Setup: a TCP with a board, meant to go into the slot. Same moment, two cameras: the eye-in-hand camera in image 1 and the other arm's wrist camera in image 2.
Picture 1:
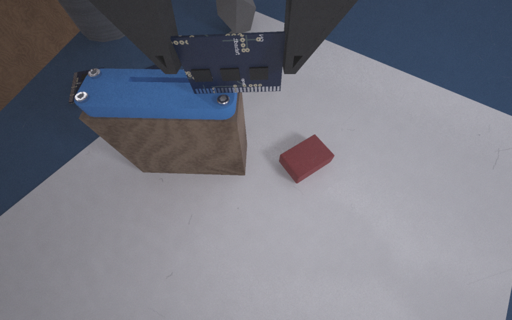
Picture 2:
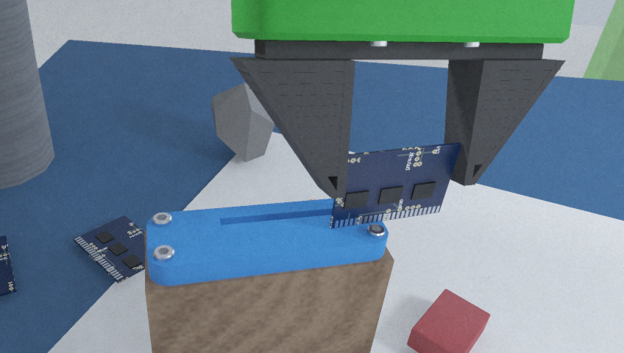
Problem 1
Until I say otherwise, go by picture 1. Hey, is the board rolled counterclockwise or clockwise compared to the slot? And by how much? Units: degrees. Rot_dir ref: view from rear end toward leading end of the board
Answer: counterclockwise, 2.3°
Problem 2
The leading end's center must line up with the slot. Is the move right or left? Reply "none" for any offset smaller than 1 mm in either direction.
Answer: left
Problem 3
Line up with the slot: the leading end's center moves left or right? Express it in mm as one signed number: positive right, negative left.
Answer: -34
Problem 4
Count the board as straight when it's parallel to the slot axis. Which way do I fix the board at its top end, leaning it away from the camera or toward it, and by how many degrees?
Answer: Away from the camera, 2.5°
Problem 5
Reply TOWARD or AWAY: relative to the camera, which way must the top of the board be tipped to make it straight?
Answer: AWAY
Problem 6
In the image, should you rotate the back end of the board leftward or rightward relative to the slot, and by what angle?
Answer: Rightward, 2.5°
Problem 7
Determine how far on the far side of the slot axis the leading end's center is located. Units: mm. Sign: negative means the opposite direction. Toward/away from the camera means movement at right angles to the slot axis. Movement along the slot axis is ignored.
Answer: -22
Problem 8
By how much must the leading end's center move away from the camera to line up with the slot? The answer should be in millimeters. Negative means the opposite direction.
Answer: 22
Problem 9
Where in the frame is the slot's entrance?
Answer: (170, 79)
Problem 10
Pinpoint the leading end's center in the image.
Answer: (237, 91)
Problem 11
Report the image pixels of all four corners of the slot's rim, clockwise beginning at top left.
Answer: (129, 76), (213, 78), (212, 83), (127, 81)
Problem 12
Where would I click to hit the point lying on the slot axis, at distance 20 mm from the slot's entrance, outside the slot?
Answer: (156, 48)
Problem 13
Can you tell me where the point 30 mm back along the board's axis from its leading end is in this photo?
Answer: (228, 42)
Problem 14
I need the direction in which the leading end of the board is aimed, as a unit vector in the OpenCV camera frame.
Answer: [0.04, 0.40, 0.91]
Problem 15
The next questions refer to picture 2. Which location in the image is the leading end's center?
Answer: (386, 219)
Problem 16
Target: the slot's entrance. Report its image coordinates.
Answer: (284, 215)
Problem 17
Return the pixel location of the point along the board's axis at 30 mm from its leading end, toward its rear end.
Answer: (401, 157)
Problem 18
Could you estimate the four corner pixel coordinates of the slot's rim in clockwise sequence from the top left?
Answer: (219, 218), (342, 207), (345, 213), (220, 225)
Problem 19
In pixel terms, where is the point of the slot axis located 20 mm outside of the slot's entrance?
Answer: (288, 173)
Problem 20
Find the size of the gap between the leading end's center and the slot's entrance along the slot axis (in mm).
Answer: 1 mm
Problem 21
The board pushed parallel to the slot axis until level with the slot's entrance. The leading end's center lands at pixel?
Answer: (385, 220)
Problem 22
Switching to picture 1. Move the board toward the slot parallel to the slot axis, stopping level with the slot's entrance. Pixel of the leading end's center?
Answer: (237, 92)
